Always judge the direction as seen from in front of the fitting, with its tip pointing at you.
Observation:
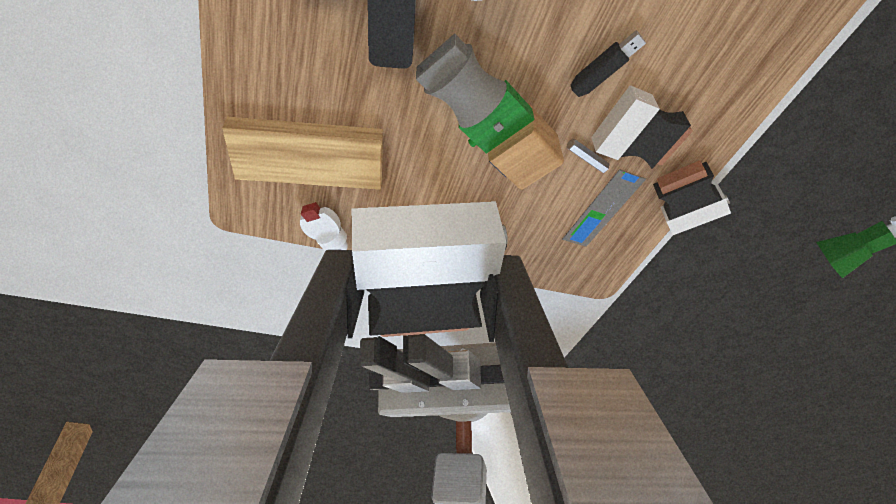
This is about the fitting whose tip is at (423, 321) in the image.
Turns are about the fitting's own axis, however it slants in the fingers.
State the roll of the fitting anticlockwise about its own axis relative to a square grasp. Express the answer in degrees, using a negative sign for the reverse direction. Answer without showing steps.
-6.9
